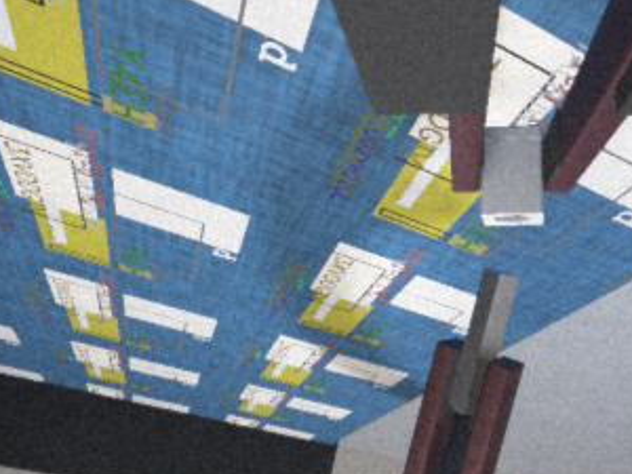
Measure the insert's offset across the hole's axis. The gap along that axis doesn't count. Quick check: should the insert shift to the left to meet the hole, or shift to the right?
It should shift to the right.

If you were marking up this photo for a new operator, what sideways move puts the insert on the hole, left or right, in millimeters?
Right, 3 mm

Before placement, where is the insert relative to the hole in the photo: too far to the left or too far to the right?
It's too far to the left.

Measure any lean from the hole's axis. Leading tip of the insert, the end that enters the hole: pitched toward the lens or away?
Toward the lens

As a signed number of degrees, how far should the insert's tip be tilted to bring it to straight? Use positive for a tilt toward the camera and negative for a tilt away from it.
-11°

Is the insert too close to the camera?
No.

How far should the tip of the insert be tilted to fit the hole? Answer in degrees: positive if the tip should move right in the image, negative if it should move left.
-15°

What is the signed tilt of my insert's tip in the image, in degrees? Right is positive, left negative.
15°
